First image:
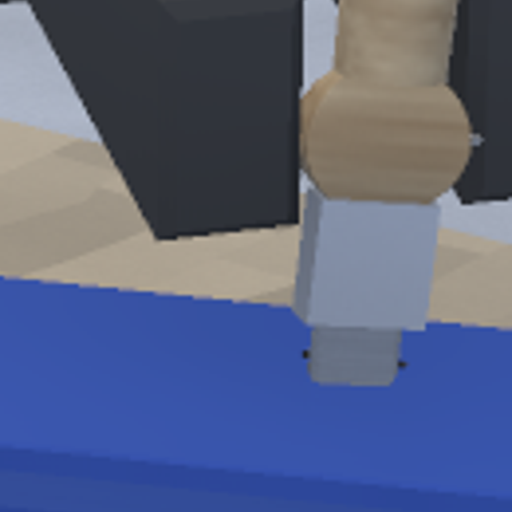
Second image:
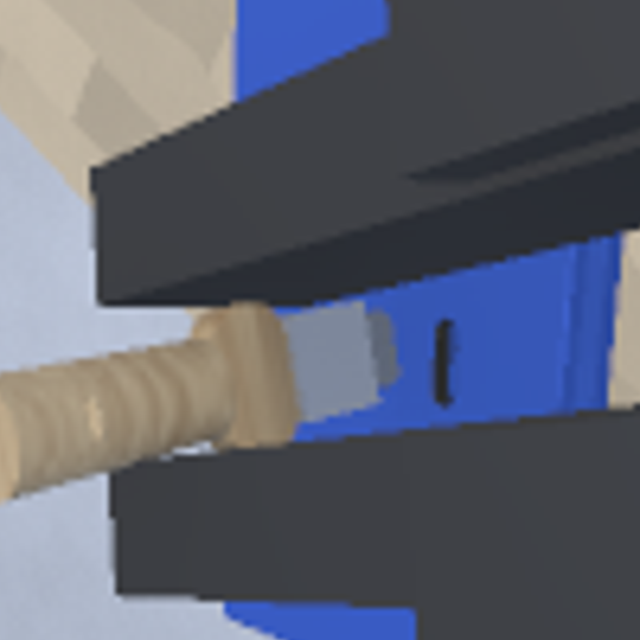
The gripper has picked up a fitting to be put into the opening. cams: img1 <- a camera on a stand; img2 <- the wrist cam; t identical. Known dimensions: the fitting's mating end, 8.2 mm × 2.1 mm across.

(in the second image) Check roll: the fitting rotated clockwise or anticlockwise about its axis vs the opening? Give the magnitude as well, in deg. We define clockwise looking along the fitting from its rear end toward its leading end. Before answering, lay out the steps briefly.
Across its leading end, its midline runs from [383, 313] to [394, 379]
Matched to the opening, that would run from [390, 313] to [387, 378]
So it's rolled about 16° anticlockwise
=> 16 deg anticlockwise
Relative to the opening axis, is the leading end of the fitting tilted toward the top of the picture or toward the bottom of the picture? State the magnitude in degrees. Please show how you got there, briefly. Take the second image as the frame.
Leading end at [389, 346]
50 mm back along its center line: [28, 431]
If it were straight, that would be at [9, 418]
The difference has a component of 16.2 px toward the bottom of the picture
At about 11.11 px/mm, that's 16.2 / 11.11 = 1.5 mm
Its rear end leans asin(1.5 / 50) = 2° that way, so its leading end points toward the top of the picture
=> 2 deg up
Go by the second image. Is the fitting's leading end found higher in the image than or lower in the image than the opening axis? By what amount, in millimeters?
2.9 mm higher
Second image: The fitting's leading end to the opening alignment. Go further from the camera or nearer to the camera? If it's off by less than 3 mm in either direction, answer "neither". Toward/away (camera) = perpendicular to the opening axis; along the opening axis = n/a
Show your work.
The second image: leading end at [389, 346], opening at [445, 363]
The first image: leading end at [350, 382], opening at [354, 359]
Let g be the gap along the axis, d the offset away from the second image's camera, and s the offset downward in the second image
s ≈ -2.9 mm
In the second image it looks 5.7 mm out along the axis: 0.68 g + 0.73 d + 0.01 s = 5.7
In the first image it looks -2.0 mm out along the axis: 0.96 g - 0.27 d + 0.1 s = -2.0
Solving: g = 0.3 mm, d = 7.5 mm
=> nearer
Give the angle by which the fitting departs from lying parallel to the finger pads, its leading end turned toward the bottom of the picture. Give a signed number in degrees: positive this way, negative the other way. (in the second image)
-10
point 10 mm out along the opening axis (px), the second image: [380, 376]
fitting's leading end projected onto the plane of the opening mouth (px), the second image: [390, 346]
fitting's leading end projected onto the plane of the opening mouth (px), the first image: [350, 385]
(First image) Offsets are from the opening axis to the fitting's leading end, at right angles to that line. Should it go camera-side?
No.
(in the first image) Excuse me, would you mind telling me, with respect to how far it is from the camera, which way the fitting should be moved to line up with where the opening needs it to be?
Farther from the camera
